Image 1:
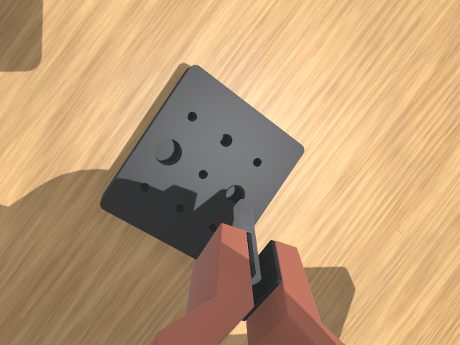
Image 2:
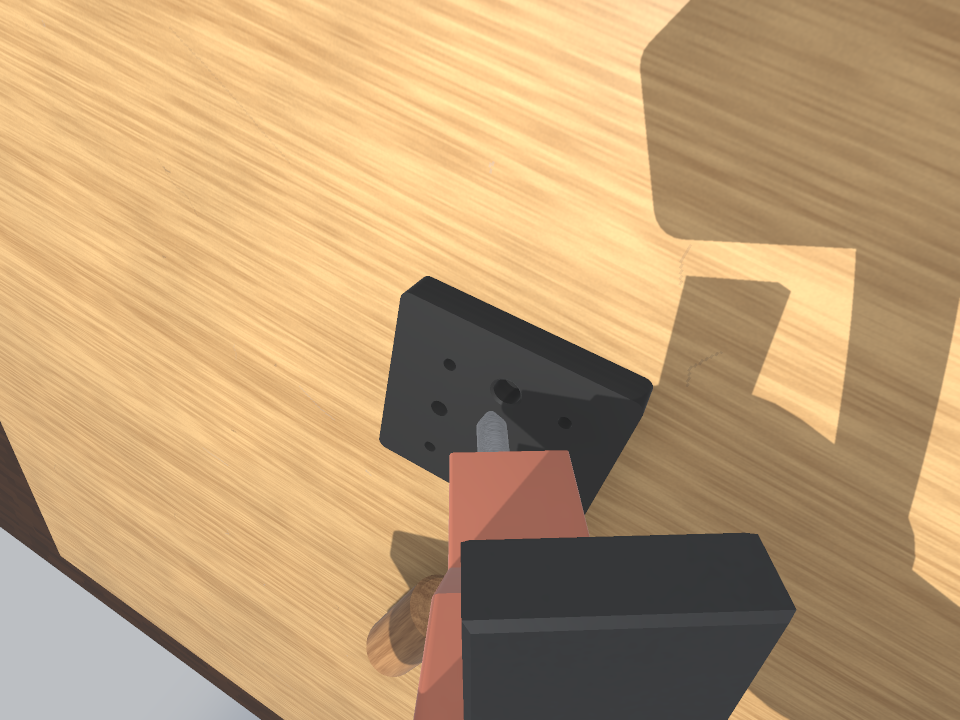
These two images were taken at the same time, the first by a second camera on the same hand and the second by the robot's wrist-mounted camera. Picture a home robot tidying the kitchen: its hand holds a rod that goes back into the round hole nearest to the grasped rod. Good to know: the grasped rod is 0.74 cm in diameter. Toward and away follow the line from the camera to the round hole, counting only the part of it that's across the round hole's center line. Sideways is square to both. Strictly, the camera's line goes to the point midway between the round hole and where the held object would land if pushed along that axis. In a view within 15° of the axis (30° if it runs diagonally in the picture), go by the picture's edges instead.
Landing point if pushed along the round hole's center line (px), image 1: [235, 195]
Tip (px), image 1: [241, 201]
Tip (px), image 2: [490, 414]
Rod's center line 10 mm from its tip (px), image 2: [492, 443]
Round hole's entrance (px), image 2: [505, 393]
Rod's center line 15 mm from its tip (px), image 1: [244, 228]
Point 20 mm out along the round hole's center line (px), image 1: [250, 208]

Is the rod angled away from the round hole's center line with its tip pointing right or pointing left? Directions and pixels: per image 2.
Left
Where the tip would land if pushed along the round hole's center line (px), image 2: [506, 393]
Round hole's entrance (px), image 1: [235, 195]
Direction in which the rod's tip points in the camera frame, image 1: [-0.04, -0.60, 0.80]
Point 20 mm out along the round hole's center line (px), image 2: [471, 440]
